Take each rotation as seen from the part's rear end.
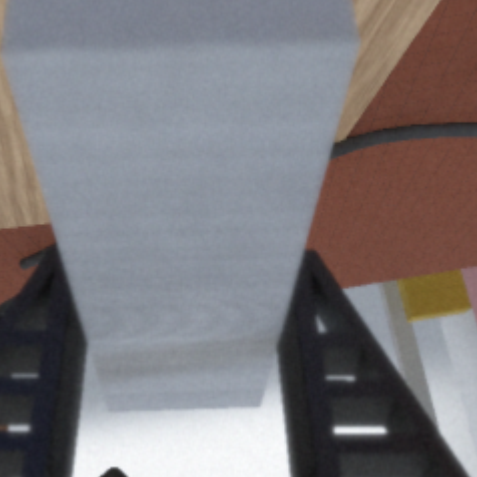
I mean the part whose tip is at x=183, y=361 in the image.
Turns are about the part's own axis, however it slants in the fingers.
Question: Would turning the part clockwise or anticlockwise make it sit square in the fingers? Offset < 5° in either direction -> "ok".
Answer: ok
